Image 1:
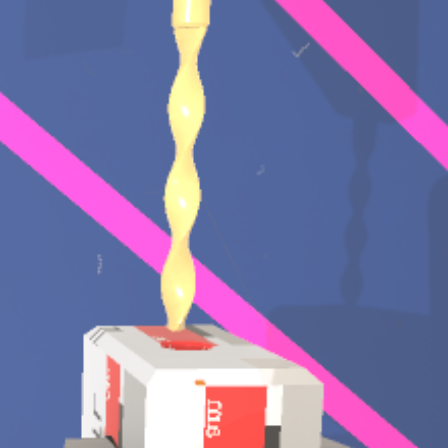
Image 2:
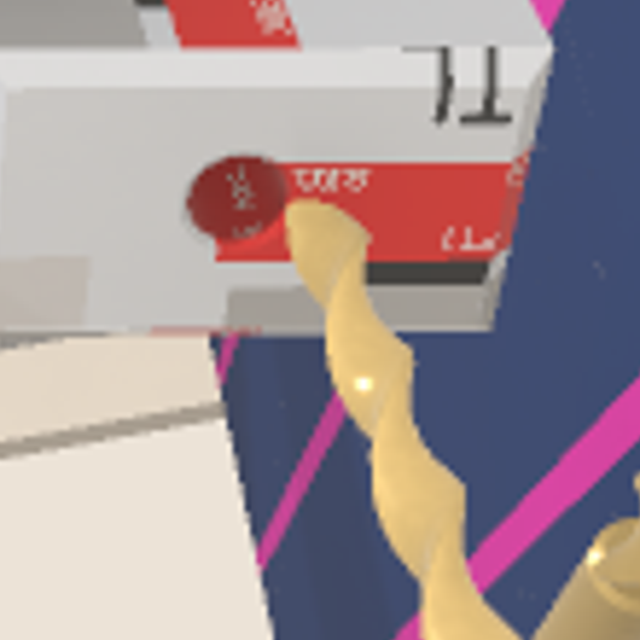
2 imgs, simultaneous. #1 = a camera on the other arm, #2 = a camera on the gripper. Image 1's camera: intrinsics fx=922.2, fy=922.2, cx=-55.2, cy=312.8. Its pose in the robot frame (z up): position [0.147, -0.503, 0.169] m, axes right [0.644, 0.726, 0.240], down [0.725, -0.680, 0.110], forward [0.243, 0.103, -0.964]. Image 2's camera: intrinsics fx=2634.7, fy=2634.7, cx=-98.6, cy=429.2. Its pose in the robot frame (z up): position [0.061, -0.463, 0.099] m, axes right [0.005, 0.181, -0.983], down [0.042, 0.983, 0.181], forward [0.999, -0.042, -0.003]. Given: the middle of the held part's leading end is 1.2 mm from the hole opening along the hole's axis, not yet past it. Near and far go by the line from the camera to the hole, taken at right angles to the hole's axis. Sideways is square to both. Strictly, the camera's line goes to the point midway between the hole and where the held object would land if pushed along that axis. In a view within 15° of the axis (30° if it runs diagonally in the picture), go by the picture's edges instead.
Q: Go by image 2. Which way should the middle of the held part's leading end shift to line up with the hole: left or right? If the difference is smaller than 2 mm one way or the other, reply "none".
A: left

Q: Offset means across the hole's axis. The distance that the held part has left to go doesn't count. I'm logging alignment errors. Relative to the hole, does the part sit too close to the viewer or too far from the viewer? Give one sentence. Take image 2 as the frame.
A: It sits too far from the viewer.

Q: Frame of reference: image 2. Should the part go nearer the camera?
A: Yes

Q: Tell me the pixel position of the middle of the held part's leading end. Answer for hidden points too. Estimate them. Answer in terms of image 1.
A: (175, 328)

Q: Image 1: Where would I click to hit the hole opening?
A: (185, 345)

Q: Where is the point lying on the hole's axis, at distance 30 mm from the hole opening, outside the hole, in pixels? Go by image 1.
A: (197, 56)

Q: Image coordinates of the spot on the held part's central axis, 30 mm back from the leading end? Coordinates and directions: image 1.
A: (189, 48)

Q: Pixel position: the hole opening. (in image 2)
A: (238, 203)

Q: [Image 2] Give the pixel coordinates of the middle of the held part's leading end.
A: (320, 218)

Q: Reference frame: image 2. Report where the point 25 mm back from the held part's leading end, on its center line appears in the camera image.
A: (442, 559)

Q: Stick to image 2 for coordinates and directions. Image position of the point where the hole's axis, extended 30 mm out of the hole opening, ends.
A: (374, 618)

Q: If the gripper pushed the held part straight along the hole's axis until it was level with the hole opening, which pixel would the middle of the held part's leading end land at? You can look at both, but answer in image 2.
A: (315, 203)

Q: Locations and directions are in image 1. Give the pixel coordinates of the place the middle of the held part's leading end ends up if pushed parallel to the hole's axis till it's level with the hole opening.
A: (175, 339)
